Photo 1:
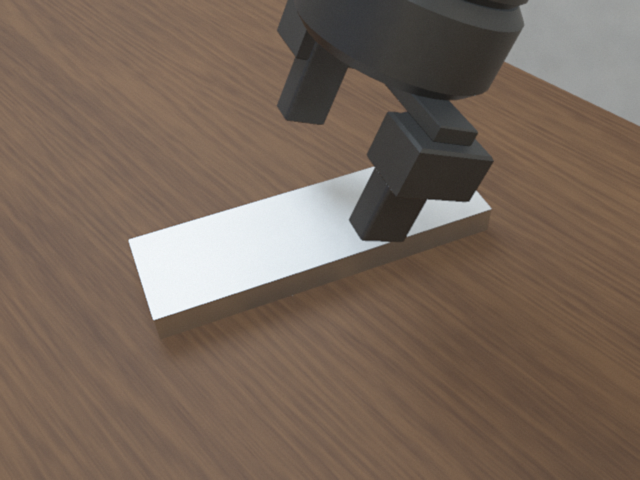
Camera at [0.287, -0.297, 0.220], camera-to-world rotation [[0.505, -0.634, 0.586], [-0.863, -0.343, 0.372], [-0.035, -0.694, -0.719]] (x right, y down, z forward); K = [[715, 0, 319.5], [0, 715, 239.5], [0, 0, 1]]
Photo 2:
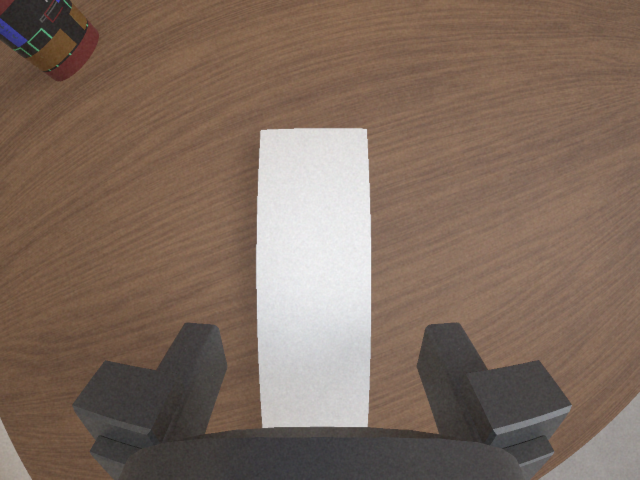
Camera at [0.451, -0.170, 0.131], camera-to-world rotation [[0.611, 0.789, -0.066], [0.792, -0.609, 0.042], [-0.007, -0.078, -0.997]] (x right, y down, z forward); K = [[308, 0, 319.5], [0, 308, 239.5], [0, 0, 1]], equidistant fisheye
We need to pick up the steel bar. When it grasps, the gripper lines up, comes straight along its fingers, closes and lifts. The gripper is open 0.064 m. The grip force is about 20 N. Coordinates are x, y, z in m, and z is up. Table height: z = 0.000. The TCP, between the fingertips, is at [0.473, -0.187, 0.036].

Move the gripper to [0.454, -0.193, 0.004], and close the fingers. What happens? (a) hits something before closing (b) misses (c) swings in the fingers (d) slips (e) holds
a

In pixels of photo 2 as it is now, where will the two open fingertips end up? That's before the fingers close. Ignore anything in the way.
[209, 300] and [359, 302]

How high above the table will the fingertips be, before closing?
0.004 m

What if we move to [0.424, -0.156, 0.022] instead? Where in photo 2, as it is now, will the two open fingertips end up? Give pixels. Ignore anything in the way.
[222, 183] and [392, 182]

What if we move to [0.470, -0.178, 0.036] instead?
[236, 325] and [434, 323]
